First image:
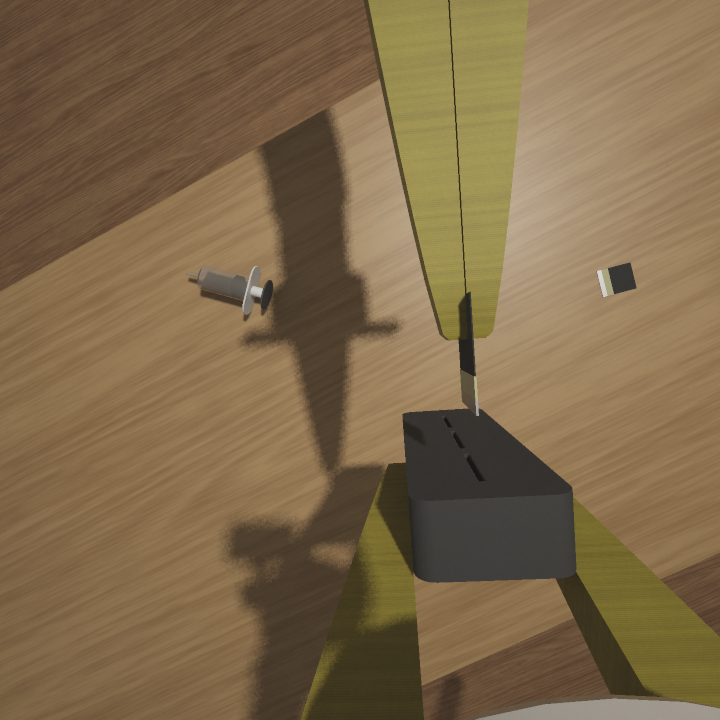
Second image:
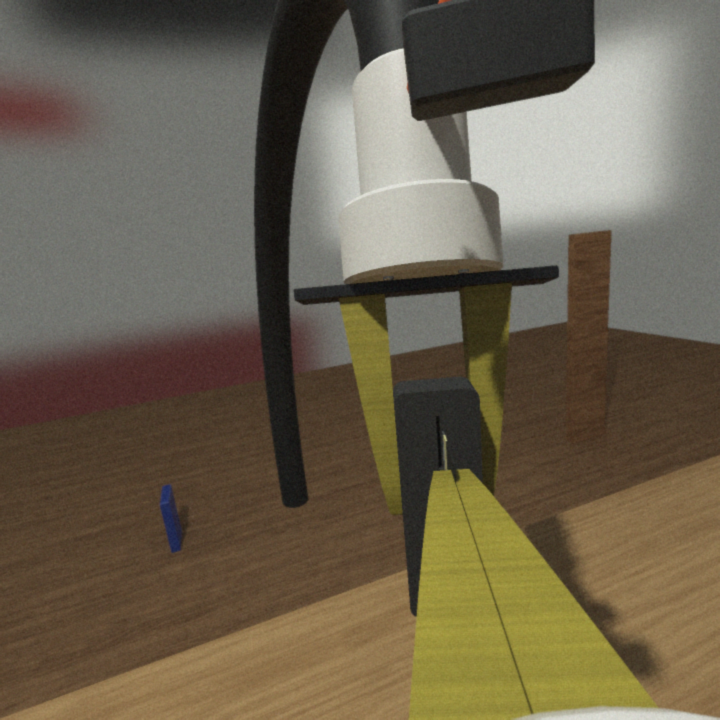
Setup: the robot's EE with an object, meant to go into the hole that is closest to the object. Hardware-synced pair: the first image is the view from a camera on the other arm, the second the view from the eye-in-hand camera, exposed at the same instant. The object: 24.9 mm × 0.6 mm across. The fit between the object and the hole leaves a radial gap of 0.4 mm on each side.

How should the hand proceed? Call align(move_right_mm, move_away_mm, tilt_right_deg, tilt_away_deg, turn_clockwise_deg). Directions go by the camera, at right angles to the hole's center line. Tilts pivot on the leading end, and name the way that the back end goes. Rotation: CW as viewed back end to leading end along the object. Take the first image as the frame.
align(0.0, 0.0, 0, 0, 0)
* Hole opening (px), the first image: [473, 466]
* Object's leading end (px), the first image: [469, 408]
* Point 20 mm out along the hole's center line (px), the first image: [468, 395]
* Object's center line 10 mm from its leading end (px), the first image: [467, 372]
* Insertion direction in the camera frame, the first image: [0.08, 1.00, 0.06]
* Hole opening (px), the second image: [439, 442]
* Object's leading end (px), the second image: [444, 458]
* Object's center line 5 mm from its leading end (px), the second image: [446, 464]
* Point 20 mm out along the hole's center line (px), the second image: [445, 462]
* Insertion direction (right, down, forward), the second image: [0.03, -0.24, 0.97]
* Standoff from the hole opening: 16 mm
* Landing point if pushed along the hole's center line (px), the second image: [439, 442]
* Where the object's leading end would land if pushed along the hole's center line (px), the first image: [473, 466]
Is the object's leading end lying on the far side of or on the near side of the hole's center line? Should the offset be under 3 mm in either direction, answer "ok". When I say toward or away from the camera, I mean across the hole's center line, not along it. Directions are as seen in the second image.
ok
